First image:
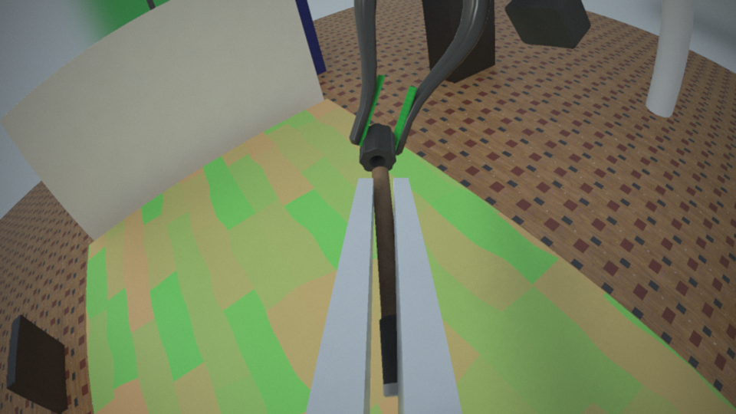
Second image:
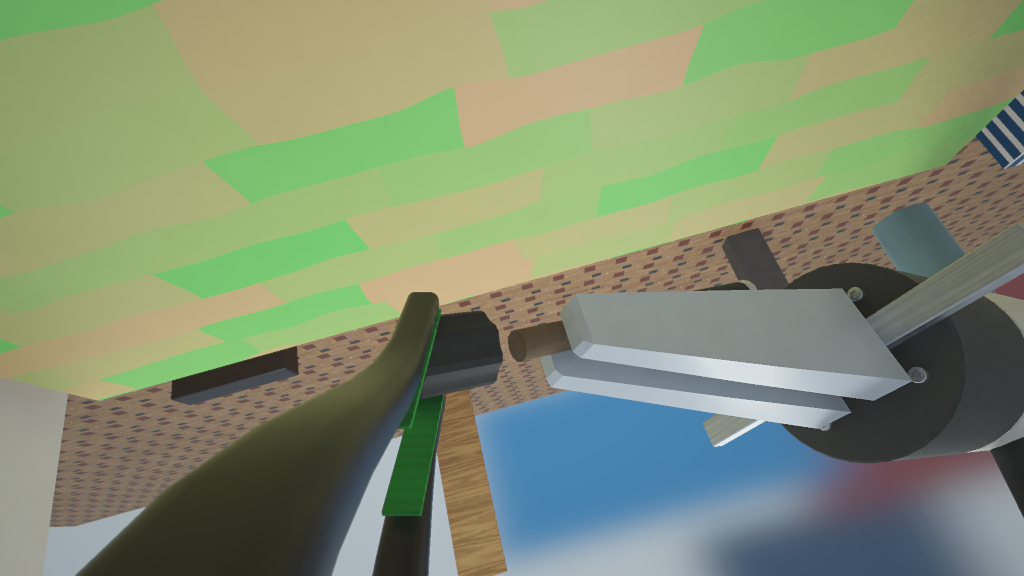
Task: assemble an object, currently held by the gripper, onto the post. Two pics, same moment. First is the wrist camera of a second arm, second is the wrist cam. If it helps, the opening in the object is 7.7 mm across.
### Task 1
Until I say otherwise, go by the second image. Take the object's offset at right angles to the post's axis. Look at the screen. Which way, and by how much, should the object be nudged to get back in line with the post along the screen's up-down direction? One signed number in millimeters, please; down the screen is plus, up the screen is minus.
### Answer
+1.3 mm
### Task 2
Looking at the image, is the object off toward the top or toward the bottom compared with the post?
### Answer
It's off toward the top of the image.
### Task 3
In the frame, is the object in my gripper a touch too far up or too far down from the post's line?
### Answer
up
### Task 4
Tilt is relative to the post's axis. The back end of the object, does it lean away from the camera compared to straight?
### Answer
No
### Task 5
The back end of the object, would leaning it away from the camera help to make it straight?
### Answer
Yes
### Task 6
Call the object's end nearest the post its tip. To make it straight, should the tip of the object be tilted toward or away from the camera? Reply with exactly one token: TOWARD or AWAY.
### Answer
TOWARD
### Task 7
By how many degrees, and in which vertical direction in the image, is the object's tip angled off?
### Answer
3° down
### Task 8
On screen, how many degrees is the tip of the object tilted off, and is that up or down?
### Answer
3°, down
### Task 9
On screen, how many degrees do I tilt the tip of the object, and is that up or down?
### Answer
3°, up
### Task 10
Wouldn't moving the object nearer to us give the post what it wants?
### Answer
Yes
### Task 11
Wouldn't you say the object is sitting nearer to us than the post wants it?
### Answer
No
